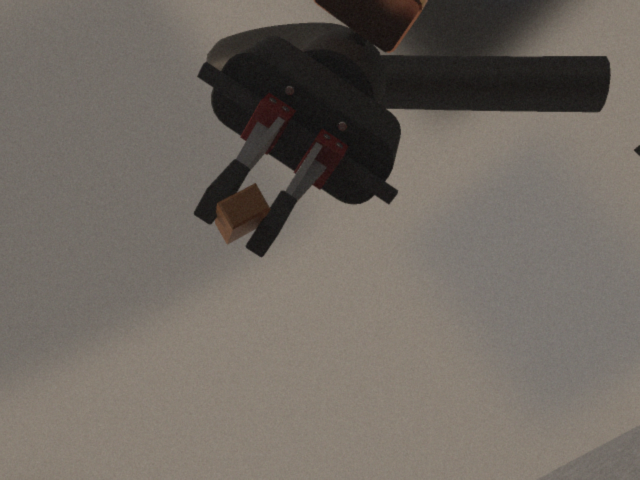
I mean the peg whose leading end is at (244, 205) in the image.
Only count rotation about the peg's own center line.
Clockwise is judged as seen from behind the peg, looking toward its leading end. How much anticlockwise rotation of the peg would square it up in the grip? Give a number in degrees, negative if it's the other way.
-27.9
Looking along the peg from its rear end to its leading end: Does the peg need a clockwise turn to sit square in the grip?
Yes
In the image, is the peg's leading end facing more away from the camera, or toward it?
Toward
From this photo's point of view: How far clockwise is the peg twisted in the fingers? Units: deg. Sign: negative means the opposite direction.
27.9
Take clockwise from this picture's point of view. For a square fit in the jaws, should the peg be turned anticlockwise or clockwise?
Anticlockwise
